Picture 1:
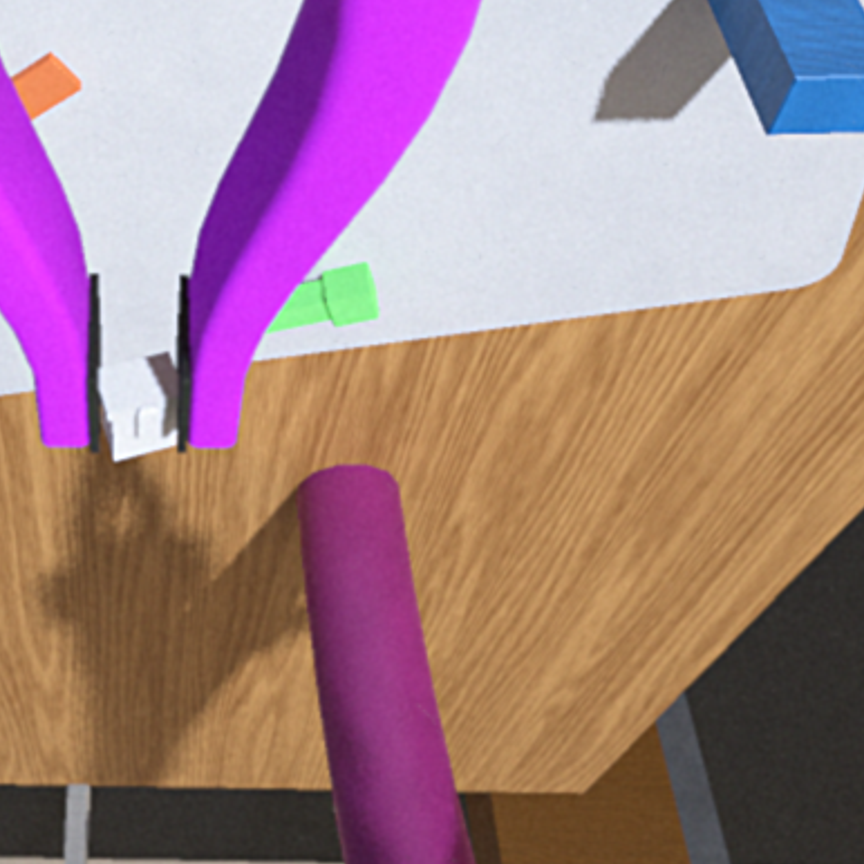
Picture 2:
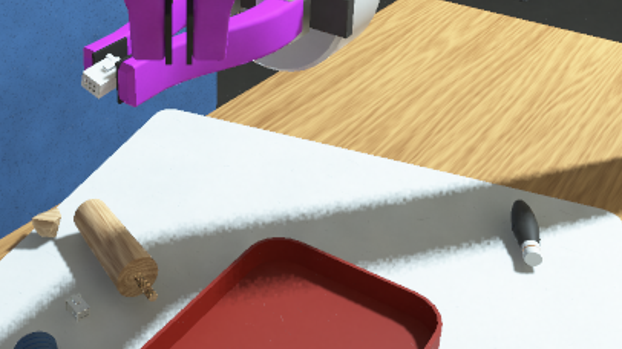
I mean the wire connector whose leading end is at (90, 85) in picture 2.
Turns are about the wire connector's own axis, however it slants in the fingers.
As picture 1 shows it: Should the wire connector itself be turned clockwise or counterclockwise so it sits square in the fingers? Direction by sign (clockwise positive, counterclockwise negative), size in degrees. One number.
+17

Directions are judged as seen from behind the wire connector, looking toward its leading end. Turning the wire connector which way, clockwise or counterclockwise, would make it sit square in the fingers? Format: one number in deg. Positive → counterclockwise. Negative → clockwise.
-17

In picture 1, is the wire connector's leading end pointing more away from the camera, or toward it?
Away
